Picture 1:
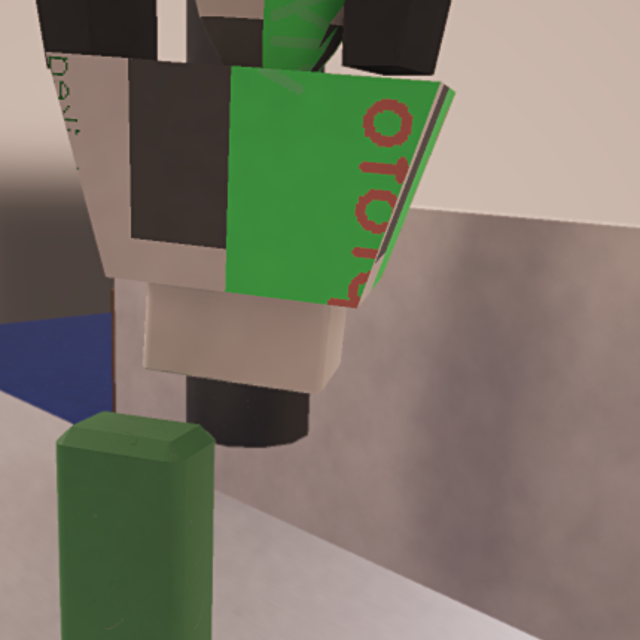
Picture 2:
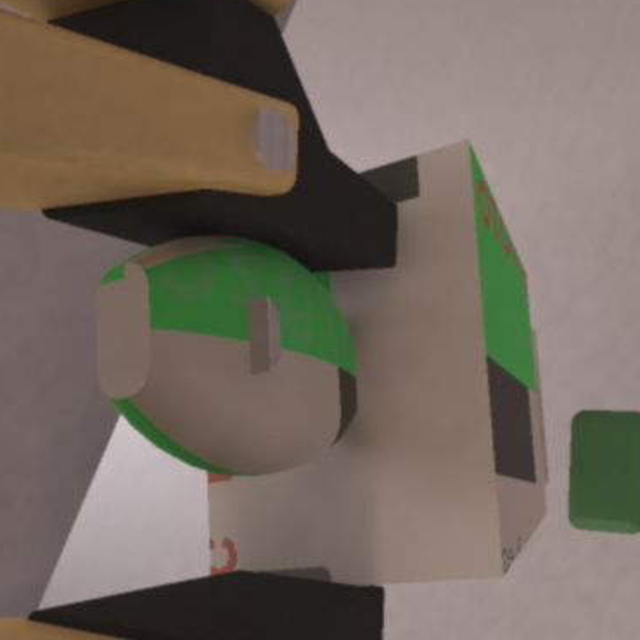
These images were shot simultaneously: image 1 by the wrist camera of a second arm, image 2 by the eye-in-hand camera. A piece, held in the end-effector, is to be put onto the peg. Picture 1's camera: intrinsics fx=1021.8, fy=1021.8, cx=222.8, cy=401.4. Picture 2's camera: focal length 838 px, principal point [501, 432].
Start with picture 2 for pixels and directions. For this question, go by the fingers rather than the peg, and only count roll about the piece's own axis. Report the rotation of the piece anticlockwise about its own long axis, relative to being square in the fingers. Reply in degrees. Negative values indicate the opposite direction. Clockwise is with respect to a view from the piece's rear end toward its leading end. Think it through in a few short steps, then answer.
Across its leading end, its midline runs from [481, 336] to [494, 494]
Square in the fingers, that would run from [493, 335] to [482, 494]
So it's rolled about 9° anticlockwise
Answer: 9
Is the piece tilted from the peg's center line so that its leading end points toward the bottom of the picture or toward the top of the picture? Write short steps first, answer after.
Leading end at [488, 414]
50 mm back along its center line: [235, 356]
If it were straight, that would be at [232, 395]
The difference has a component of 39.4 px toward the top of the picture
At about 11.46 px/mm, that's 39.4 / 11.46 = 3.4 mm
Its rear end leans asin(3.4 / 50) = 4° that way, so its leading end points toward the bottom of the picture
Answer: Down
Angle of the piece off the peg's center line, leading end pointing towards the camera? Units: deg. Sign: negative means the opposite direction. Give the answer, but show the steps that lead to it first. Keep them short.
Leading end at [488, 414]
50 mm back along its center line: [235, 356]
If it were straight, that would be at [232, 395]
The difference has a component of 1.4 px nearer to the camera
At about 8.79 px/mm, that's 1.4 / 8.79 = 0.2 mm
Its rear end leans asin(0.2 / 50) = 0° that way
Answer: 0
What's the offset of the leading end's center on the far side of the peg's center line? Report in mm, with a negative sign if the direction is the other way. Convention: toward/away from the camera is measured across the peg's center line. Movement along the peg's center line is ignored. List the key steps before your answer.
Picture 2: leading end at [488, 414], peg at [603, 471]
Picture 1: leading end at [244, 366], peg at [135, 425]
Let g be the gap along the axis, d the offset away from picture 2's camera, and s the offset downward in picture 2
s ≈ -7.8 mm
In picture 2 it looks 15.3 mm out along the axis: 0.32 g + 0.94 d + 0.1 s = 15.3
In picture 1 it looks 7.5 mm out along the axis: 0.96 g + 0.25 d + 0.13 s = 7.5
Solving: g = 4.8 mm, d = 15.5 mm
Answer: 15.5
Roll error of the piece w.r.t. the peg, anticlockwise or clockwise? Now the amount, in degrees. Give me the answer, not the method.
9 deg anticlockwise
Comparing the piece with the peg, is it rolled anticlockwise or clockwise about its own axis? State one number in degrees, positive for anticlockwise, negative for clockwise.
9
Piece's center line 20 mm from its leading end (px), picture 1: [258, 209]
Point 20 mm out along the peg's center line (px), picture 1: [134, 256]
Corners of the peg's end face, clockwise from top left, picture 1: [70, 426], [103, 411], [200, 424], [171, 441]
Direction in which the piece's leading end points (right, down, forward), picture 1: [-0.08, 0.96, 0.28]
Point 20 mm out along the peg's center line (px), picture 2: [548, 476]
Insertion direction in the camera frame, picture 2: [0.43, 0.01, 0.90]
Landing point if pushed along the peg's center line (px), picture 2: [502, 415]
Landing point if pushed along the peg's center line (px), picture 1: [243, 402]
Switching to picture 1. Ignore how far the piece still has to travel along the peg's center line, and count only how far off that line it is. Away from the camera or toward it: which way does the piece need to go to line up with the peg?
toward
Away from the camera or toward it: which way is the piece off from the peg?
away
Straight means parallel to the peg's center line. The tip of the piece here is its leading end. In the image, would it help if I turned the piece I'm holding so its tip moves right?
Yes
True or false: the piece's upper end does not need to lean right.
true
